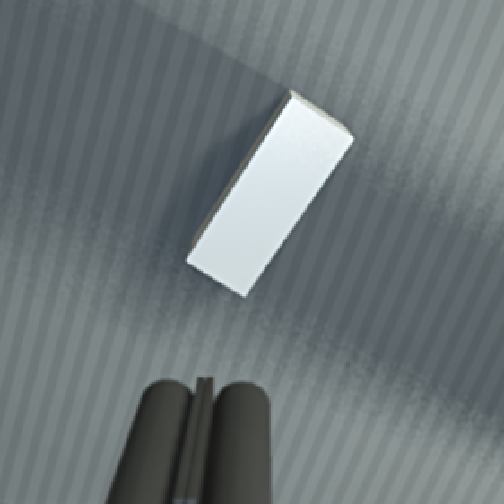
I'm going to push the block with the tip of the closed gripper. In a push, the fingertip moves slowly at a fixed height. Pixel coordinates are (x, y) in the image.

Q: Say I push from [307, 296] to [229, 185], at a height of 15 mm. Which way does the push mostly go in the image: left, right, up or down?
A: up

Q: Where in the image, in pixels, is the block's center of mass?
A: [267, 191]

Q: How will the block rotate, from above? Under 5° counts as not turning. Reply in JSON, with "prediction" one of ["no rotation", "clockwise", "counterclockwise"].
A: {"prediction": "clockwise"}
